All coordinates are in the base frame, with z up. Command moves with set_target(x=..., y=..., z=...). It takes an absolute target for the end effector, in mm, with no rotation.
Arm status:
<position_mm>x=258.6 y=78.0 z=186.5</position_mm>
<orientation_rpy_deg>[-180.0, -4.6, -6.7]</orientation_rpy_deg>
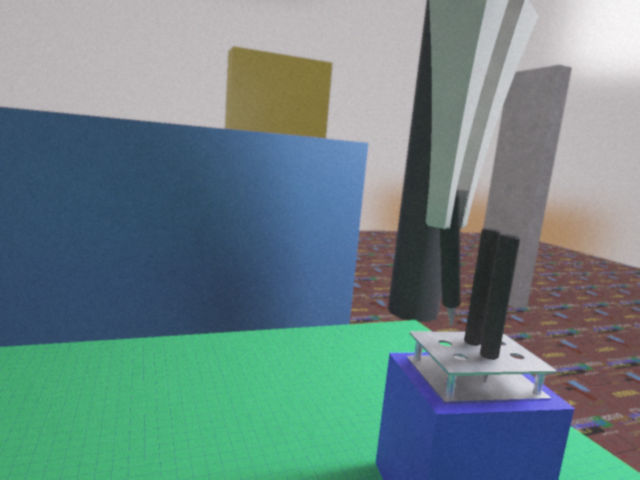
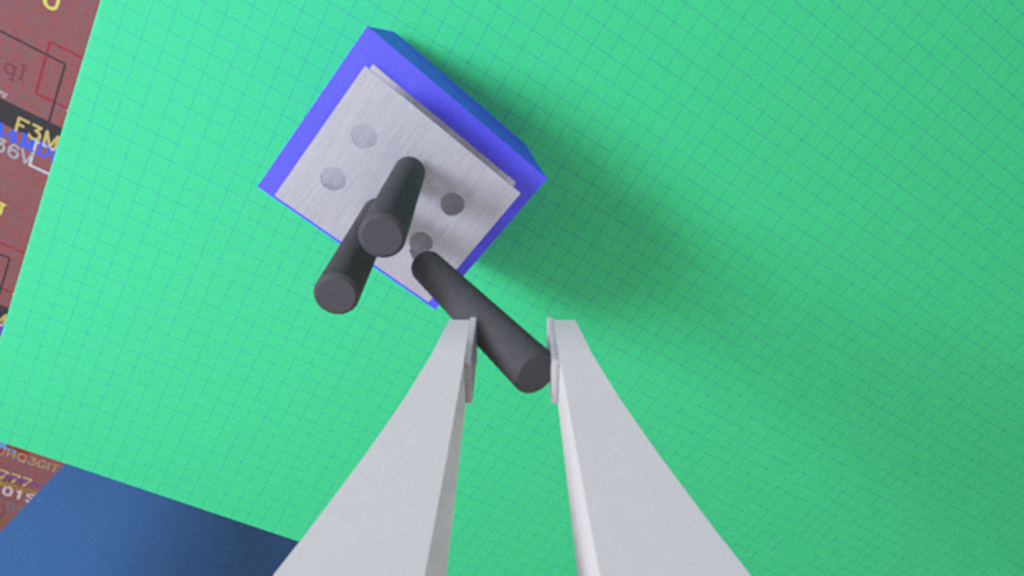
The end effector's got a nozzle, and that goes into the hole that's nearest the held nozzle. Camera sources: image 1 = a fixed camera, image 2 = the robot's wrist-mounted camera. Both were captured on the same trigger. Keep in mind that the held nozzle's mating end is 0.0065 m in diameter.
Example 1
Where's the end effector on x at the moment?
258.6
